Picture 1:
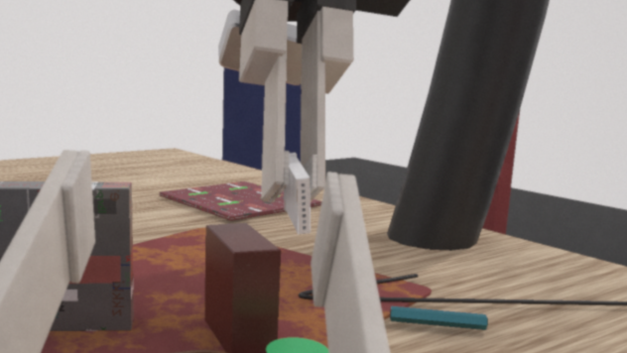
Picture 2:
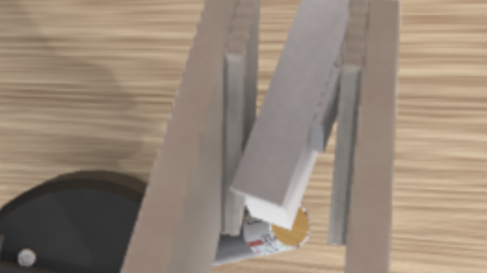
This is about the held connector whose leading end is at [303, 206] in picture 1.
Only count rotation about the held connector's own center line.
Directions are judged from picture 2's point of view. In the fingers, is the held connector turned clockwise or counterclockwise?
Clockwise

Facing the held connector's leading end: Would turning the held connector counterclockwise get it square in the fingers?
No

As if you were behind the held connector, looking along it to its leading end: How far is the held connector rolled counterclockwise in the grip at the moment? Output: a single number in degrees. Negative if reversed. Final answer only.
-14

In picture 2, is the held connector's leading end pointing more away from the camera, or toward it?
Away

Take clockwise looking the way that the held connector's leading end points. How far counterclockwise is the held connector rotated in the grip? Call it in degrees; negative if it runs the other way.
-14
